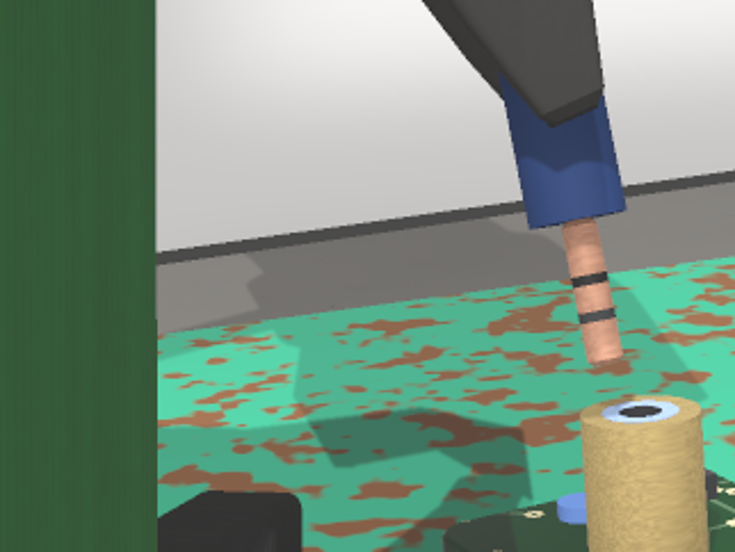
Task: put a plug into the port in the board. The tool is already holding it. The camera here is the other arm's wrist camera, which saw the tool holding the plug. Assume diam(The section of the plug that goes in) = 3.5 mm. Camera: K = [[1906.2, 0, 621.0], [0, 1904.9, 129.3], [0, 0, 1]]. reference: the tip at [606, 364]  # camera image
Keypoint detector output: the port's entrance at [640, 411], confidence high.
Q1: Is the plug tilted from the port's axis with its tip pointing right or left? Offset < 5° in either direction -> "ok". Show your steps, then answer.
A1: Tip at [606, 364]
20 mm back along its center line: [565, 158]
If it were straight, that would be at [593, 156]
The difference has a component of 28.4 px left
At about 10.54 px/mm, that's 28.4 / 10.54 = 2.7 mm
Its top leans asin(2.7 / 20) = 8° that way, so its tip points right
Final answer: right
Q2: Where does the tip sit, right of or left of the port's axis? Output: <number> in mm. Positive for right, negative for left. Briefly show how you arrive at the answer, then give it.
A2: Tip at [606, 364], port at [640, 411]
Gap along the axis ≈ 5.0 mm
Pushed straight in, it lands at [609, 415]
Its miss has a component of 31.0 px left
Scale that way ≈ 10.45 px/mm
Offset = 31.0 / 10.45 = 3.0 mm
Final answer: -3.0
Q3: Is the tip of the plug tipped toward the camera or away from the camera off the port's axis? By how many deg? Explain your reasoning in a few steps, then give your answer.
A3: If it were straight, the plug would be seen about 76° from end-on
It's seen about 87° from end-on
Its top leans 87 - 76 = 11° away from the camera, so its tip points toward the camera
Final answer: toward, 11°
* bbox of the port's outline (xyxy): [619, 405, 661, 418]
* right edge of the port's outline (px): [662, 410]
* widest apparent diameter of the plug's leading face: 26 px
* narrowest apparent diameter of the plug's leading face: 1 px
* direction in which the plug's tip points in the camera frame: [0.20, 0.98, -0.07]
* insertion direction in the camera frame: [0.06, 0.99, 0.13]
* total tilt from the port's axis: 14°
